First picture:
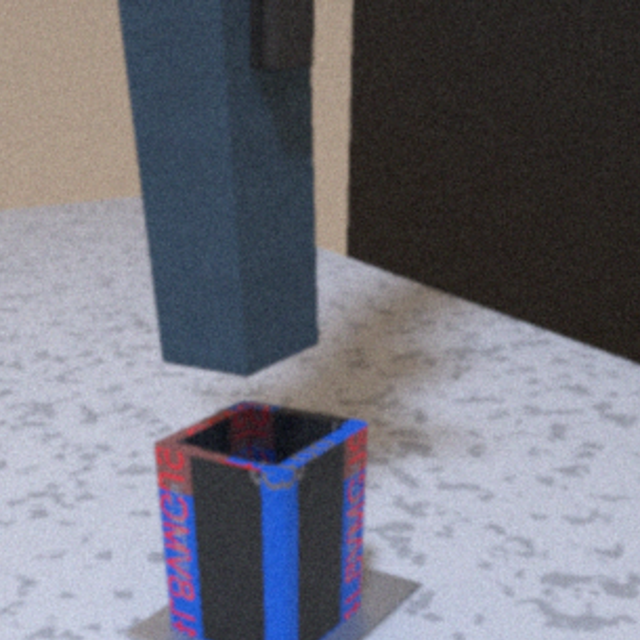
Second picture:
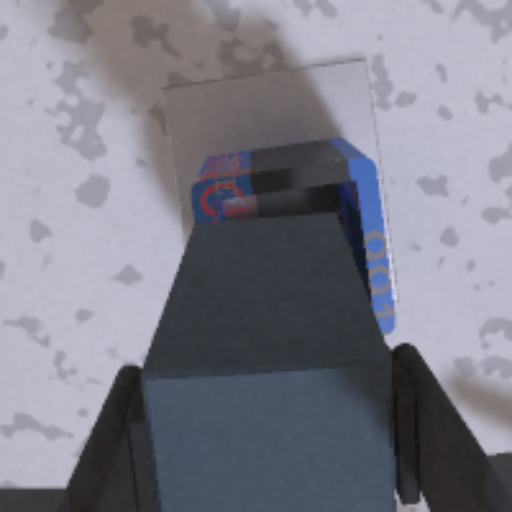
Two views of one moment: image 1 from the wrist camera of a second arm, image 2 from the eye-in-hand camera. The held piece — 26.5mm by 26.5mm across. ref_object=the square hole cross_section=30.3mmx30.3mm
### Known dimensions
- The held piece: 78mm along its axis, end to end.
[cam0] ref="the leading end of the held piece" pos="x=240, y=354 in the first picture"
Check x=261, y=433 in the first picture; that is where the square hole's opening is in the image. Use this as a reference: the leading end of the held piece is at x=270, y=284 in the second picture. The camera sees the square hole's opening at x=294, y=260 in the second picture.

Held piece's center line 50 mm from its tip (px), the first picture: x=222, y=113
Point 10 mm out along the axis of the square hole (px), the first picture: x=260, y=393
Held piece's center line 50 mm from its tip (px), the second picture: x=272, y=384
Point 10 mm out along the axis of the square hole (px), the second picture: x=297, y=271
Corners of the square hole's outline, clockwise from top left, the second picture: x=213, y=200, x=356, y=180, x=374, y=317, x=234, y=337
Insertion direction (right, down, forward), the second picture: [0.00, 0.02, 1.00]
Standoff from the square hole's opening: 18.6 mm
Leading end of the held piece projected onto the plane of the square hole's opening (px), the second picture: x=268, y=263
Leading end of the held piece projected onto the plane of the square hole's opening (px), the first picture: x=243, y=429
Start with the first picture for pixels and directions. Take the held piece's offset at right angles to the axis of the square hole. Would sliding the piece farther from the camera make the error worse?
Yes
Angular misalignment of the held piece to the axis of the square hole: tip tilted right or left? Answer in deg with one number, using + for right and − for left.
2.1
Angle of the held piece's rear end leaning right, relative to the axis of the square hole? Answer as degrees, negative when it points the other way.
-2.1
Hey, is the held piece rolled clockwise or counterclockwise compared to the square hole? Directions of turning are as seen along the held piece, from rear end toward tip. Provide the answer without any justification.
Clockwise
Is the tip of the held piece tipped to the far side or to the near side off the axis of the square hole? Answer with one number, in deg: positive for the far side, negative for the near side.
1.1
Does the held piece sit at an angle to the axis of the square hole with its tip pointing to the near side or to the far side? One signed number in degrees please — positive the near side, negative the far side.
-1.1
